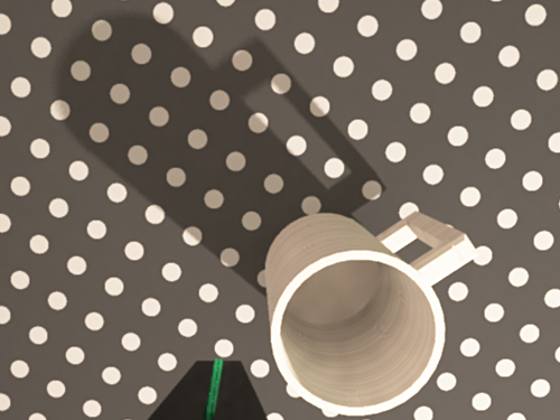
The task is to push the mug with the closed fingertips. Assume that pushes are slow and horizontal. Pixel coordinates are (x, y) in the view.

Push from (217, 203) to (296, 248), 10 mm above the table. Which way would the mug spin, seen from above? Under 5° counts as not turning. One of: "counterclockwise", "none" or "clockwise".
none
